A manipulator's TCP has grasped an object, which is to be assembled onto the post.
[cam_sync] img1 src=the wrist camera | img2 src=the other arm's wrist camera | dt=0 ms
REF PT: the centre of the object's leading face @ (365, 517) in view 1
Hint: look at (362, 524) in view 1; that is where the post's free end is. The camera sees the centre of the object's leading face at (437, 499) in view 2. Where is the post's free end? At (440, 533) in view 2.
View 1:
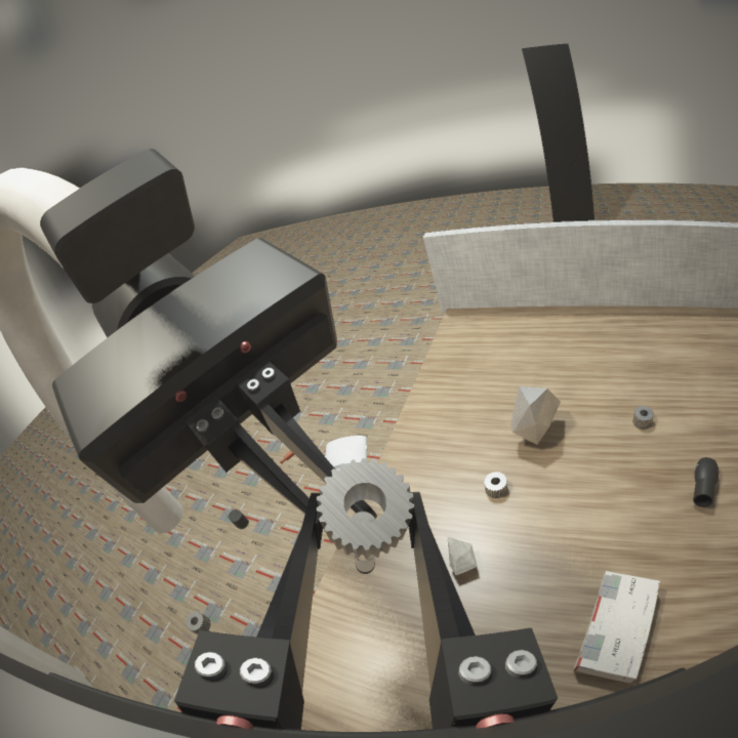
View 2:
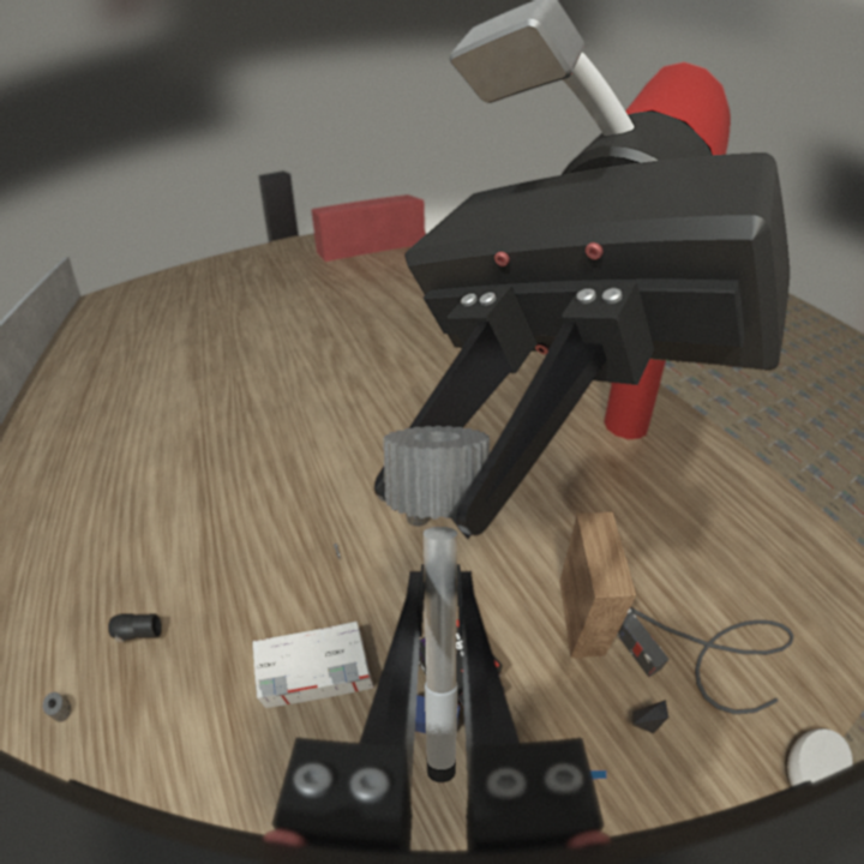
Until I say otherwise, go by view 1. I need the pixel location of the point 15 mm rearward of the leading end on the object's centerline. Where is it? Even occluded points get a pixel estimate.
(365, 503)

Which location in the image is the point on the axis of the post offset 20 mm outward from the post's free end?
(361, 508)

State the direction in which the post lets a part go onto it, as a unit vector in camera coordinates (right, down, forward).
[0.01, 0.56, 0.83]

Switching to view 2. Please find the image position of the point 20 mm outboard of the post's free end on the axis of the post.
(439, 458)

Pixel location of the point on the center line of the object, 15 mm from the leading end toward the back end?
(436, 441)

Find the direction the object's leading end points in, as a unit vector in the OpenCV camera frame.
[0.01, 0.98, 0.21]

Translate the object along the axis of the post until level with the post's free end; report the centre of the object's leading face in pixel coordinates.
(437, 532)

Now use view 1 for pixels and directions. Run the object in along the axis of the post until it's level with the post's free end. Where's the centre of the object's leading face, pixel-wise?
(365, 524)
